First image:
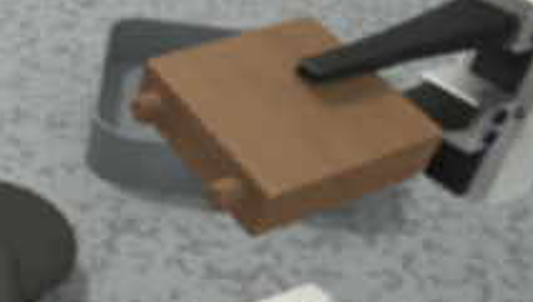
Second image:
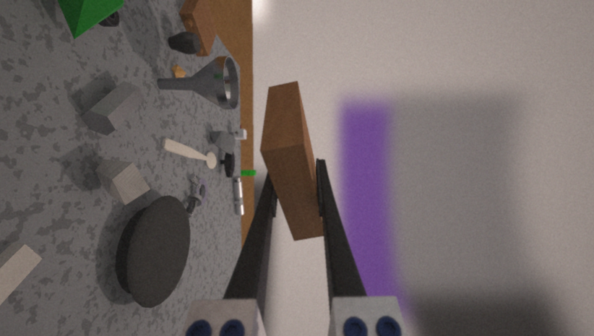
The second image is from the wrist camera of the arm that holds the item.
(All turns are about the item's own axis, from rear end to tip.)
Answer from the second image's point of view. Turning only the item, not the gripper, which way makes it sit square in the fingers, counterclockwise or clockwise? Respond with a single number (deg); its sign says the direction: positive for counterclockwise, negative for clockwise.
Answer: -11

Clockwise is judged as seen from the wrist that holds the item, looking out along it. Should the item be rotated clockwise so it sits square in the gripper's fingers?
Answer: yes
